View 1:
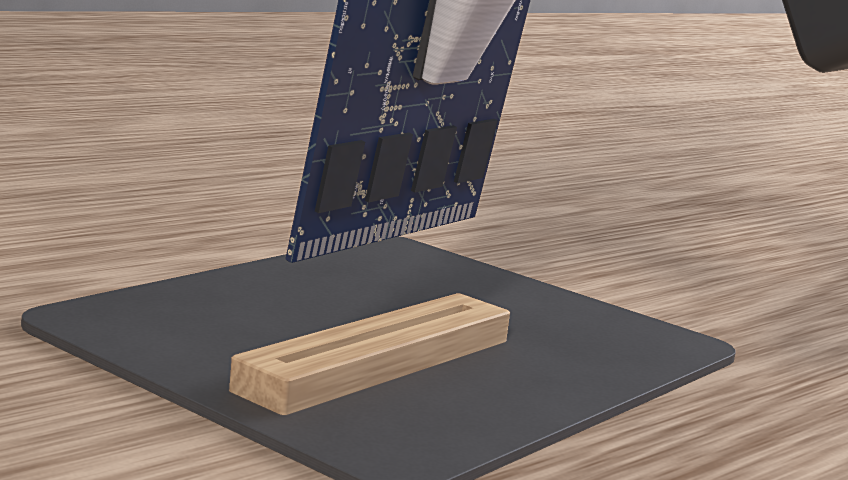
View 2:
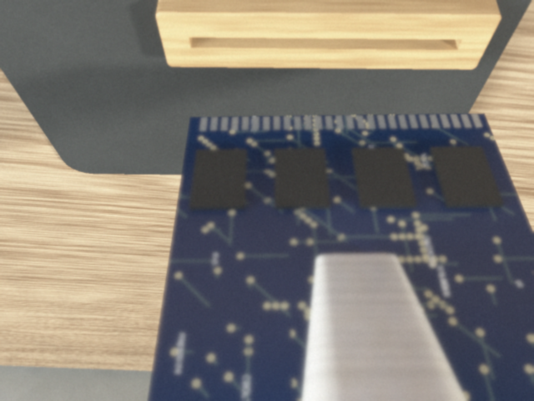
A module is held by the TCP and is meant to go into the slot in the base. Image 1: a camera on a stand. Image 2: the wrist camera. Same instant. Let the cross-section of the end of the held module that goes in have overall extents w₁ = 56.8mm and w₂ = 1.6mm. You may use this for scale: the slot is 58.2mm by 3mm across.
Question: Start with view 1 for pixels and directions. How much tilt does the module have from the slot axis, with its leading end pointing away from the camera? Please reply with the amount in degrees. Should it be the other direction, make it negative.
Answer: 6
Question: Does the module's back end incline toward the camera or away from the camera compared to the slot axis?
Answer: toward
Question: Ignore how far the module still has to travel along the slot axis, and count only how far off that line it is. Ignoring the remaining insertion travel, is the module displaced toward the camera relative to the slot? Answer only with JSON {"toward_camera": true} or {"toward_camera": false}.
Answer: {"toward_camera": true}
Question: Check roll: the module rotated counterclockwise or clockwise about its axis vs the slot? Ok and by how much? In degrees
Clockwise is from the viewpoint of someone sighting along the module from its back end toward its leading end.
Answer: 1° counterclockwise
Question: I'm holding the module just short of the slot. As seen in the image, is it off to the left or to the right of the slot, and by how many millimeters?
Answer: To the left, 0.9 mm
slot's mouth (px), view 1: (381, 331)
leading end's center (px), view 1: (387, 237)
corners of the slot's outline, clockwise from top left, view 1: (274, 358), (463, 304), (473, 308), (286, 363)
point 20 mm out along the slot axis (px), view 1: (391, 237)
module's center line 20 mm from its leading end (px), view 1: (408, 143)
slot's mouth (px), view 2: (324, 43)
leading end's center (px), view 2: (336, 117)
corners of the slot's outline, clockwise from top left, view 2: (188, 37), (462, 39), (457, 50), (190, 47)
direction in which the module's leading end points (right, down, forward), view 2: [0.00, -0.79, 0.62]
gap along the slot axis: 20.1 mm
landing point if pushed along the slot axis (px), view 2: (331, 43)
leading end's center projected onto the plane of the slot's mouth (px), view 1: (377, 332)
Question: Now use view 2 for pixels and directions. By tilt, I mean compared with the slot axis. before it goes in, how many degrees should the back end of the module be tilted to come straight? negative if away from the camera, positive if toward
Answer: -9°
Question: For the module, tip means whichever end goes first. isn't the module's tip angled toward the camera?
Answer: no
